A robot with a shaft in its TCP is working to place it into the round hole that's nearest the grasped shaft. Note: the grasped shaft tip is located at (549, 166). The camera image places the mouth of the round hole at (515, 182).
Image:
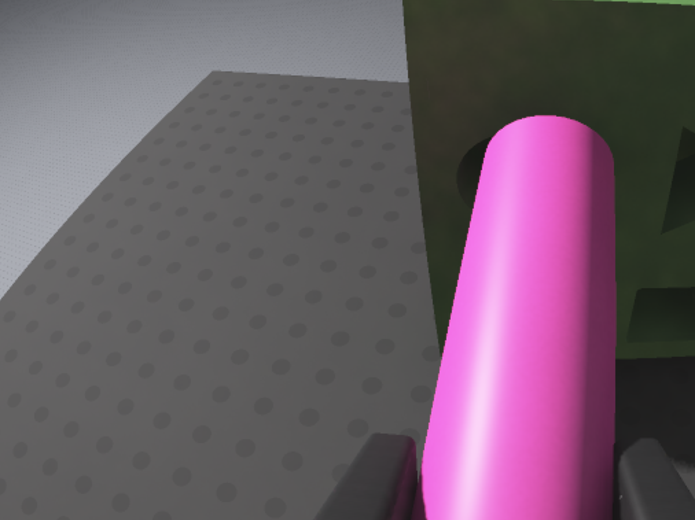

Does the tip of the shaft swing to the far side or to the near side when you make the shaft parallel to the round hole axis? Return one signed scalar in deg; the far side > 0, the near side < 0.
6
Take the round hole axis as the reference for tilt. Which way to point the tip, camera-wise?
Away from the camera.
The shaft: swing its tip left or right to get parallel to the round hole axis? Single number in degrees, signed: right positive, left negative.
-5
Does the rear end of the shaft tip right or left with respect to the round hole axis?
left
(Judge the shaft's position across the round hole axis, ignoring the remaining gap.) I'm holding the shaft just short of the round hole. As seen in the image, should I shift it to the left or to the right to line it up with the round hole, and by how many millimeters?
To the left, 6.5 mm
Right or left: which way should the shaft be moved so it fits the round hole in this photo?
left
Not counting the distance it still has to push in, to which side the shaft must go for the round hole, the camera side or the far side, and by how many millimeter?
To the far side, 10.9 mm.
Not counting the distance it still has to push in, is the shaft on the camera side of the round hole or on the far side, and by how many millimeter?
On the camera side, 10.9 mm.
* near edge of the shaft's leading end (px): (549, 115)
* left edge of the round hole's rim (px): (456, 182)
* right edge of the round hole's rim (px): (575, 181)
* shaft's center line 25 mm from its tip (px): (538, 276)
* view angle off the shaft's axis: 43 degrees
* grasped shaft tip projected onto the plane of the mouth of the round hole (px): (547, 138)
